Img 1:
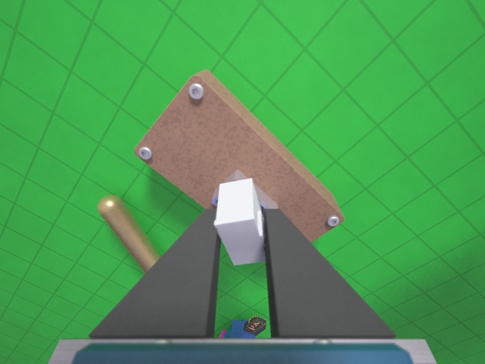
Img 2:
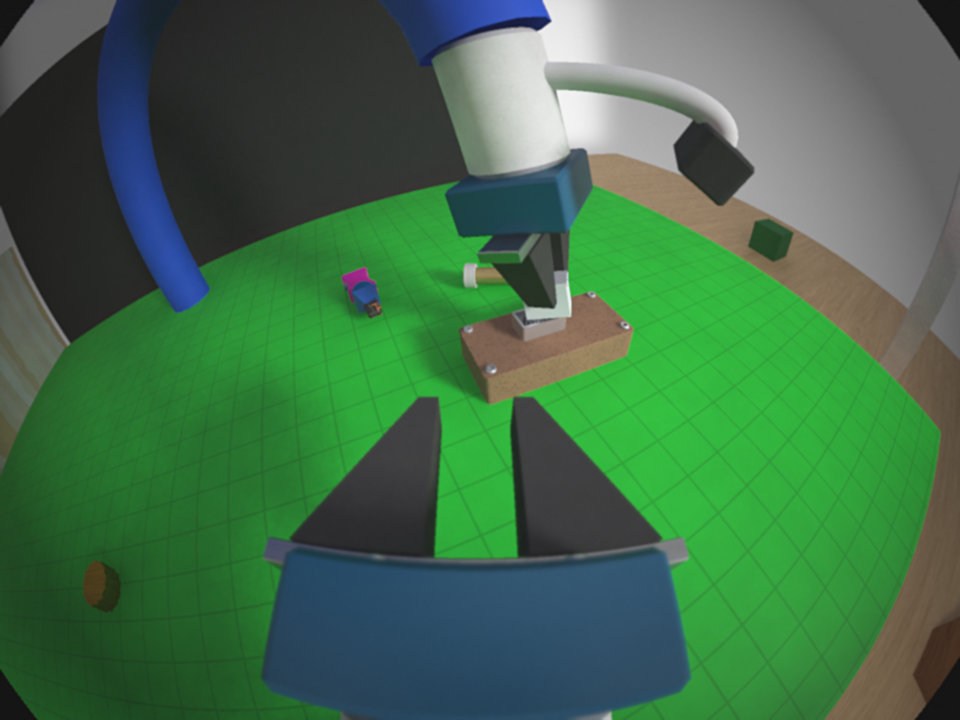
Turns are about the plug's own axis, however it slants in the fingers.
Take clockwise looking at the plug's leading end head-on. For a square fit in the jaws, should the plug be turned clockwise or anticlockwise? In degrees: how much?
14 degrees anticlockwise
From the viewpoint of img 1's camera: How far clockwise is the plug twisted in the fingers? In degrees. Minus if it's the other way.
-14
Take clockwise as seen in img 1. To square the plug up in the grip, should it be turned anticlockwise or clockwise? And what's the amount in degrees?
14 degrees clockwise
